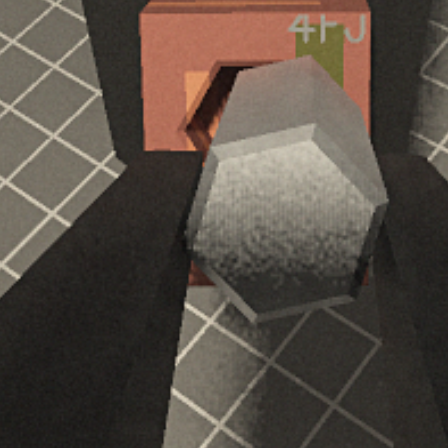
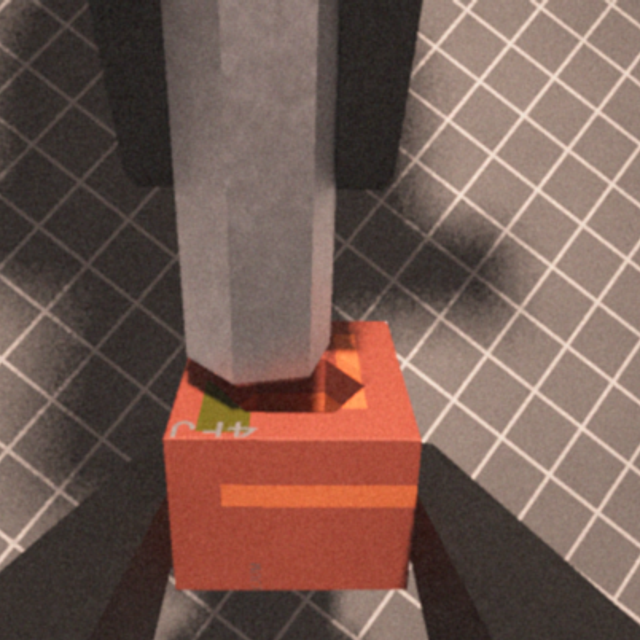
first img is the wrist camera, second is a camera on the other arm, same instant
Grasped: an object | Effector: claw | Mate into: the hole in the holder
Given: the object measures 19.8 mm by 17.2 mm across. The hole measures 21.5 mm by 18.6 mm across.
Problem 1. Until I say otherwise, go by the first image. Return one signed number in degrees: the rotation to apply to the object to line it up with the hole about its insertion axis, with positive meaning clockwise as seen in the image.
12.7
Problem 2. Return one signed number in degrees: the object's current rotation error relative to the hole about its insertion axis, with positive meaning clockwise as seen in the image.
-12.7
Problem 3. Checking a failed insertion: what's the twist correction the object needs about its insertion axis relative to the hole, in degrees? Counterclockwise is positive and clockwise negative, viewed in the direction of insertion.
-12.7°
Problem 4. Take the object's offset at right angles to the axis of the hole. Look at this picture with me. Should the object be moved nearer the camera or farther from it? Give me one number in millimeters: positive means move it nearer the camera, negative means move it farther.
-3.0 mm
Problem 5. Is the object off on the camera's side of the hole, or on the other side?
the camera's side
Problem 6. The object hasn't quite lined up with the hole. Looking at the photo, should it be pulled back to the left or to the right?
It should be pulled back to the left.
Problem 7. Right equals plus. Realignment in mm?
-4.0 mm
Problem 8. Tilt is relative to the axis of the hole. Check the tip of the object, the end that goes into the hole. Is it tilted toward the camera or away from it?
Away from it
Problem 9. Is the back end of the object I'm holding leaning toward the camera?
Yes.
